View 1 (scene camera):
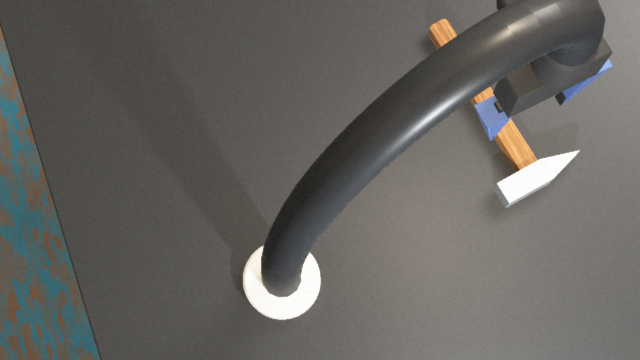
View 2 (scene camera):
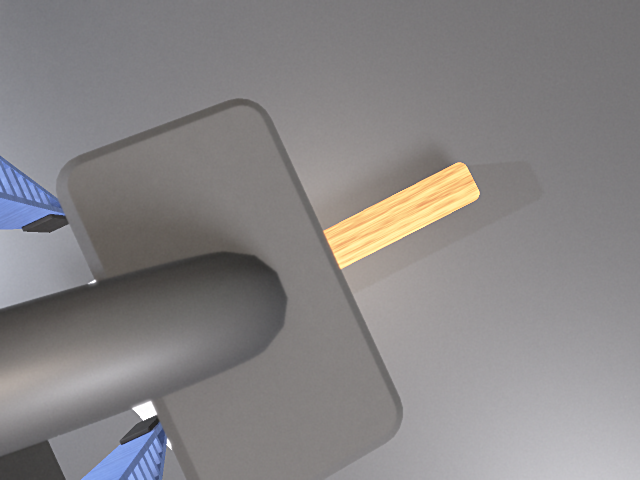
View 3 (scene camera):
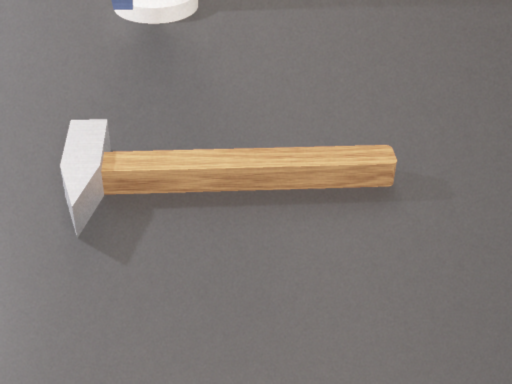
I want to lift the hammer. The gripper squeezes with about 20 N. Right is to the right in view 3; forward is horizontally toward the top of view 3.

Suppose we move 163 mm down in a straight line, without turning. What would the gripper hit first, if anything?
The table
